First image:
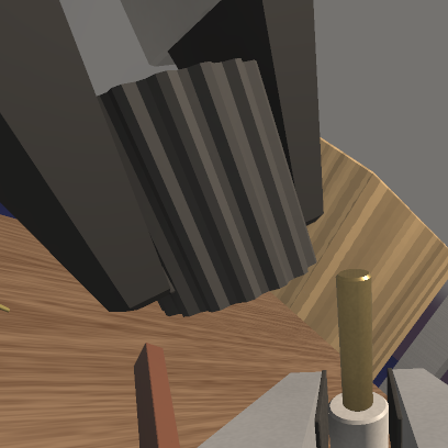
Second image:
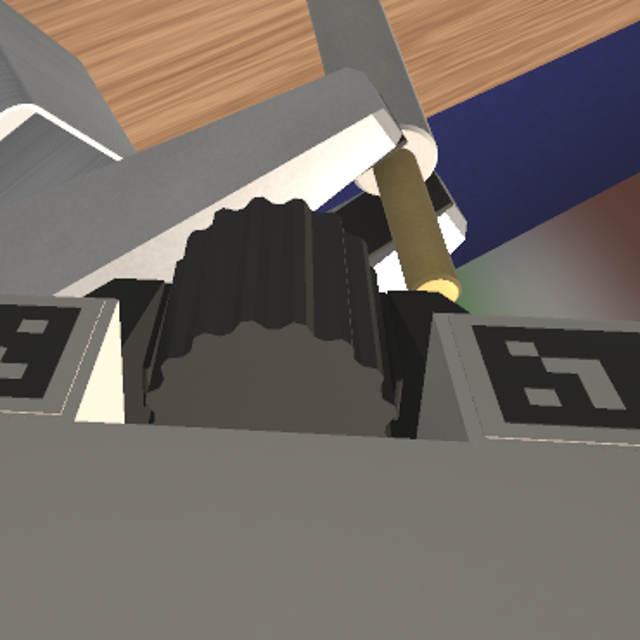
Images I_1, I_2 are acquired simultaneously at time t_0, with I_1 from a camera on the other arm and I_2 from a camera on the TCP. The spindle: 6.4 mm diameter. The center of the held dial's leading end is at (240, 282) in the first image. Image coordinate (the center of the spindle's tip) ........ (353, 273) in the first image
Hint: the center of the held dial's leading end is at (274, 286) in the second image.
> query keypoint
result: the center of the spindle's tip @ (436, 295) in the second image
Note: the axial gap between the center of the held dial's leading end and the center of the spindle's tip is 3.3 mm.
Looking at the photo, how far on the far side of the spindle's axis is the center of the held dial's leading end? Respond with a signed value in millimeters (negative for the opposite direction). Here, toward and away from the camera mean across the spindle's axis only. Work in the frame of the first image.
-11.1

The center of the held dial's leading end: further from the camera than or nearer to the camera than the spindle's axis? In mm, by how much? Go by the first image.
Nearer, 11.1 mm

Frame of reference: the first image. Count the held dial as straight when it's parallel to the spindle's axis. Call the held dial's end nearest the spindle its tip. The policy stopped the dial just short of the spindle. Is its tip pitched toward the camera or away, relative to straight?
Its tip is pitched toward the camera.

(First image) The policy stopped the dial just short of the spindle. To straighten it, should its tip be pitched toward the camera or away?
Its tip should be pitched away from the camera.

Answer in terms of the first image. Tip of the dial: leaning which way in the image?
Right
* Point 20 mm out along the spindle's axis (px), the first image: (349, 142)
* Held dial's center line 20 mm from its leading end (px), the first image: (179, 128)
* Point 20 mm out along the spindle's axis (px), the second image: (477, 425)
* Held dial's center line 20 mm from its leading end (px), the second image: (270, 396)
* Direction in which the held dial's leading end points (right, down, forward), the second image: [0.08, -0.53, 0.84]
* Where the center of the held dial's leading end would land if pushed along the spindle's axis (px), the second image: (272, 267)
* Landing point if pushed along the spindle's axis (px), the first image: (244, 303)
